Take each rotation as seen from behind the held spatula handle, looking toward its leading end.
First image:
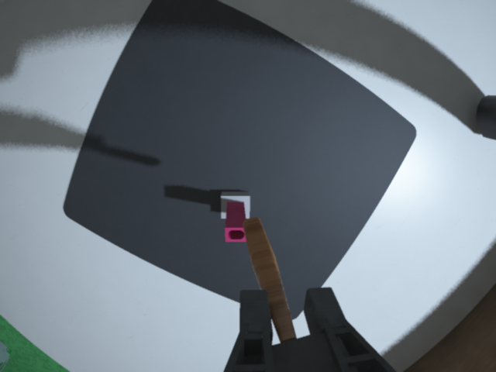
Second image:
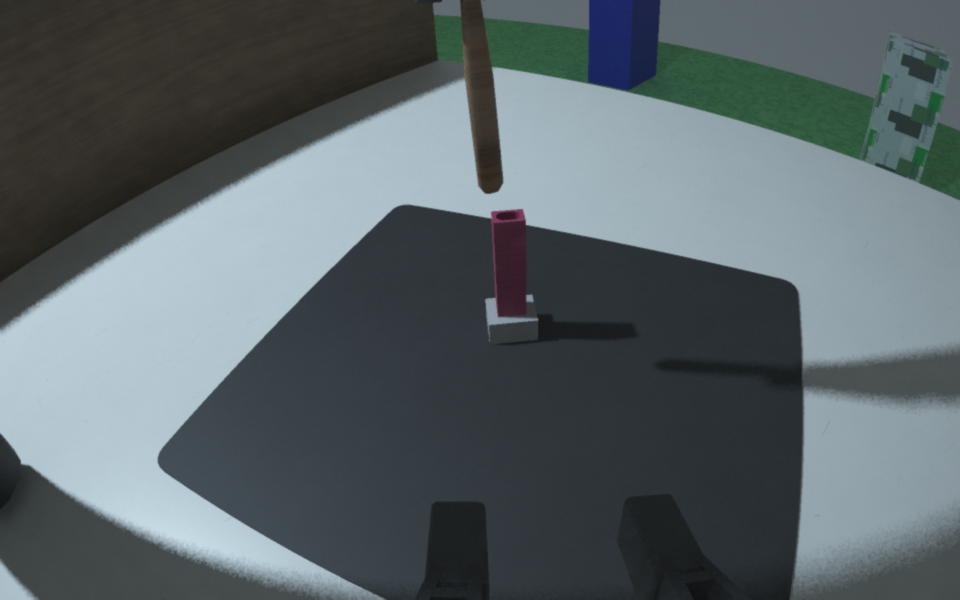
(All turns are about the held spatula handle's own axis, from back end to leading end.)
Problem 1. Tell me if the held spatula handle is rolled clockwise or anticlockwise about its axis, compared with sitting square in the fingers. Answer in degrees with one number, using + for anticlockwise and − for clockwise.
14.0
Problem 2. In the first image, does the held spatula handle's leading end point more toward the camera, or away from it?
Away
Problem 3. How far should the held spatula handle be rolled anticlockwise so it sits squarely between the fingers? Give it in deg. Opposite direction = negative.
-14.0
